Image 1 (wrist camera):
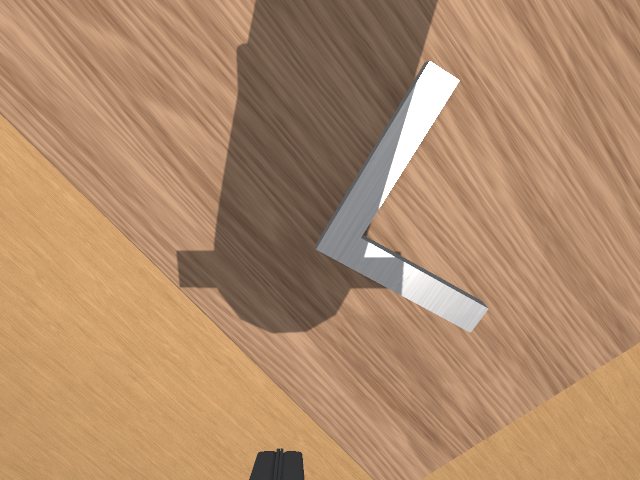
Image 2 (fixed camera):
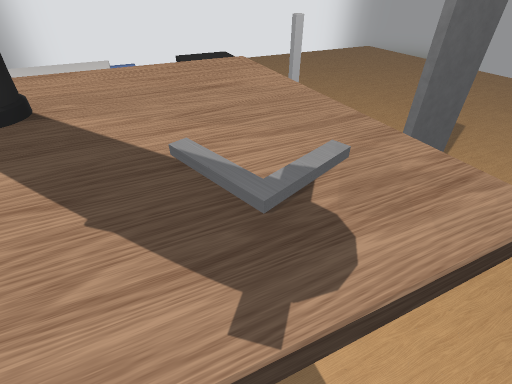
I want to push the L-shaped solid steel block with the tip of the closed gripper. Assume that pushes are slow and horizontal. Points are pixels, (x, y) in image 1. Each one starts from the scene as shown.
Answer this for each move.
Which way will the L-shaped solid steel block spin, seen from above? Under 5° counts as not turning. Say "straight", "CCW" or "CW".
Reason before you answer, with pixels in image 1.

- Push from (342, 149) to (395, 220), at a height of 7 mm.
Center of mass: (397, 221)
Looking along the push, its line passes 1 mm right of the center of mass.
That leaves almost no lever to turn it.
Answer: straight

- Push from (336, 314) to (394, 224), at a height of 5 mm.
Center of mass: (397, 221)
Looking along the push, its line passes 1 mm left of the center of mass.
That leaves almost no lever to turn it.
Answer: straight

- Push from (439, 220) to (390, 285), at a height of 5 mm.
Center of mass: (397, 221)
Looking along the push, its line passes 22 mm left of the center of mass.
Pushing on the left turns it clockwise.
Answer: CW

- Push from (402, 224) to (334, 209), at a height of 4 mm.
Center of mass: (397, 221)
Looking along the push, its line passes 2 mm left of the center of mass.
That leaves almost no lever to turn it.
Answer: straight

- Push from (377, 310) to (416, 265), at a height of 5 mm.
Center of mass: (397, 221)
Looking along the push, its line passes 29 mm right of the center of mass.
Pushing on the right turns it counterclockwise.
Answer: CCW

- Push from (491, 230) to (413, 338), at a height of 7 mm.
Center of mass: (397, 221)
Looking along the push, its line passes 54 mm left of the center of mass.
Pushing on the left turns it clockwise.
Answer: CW
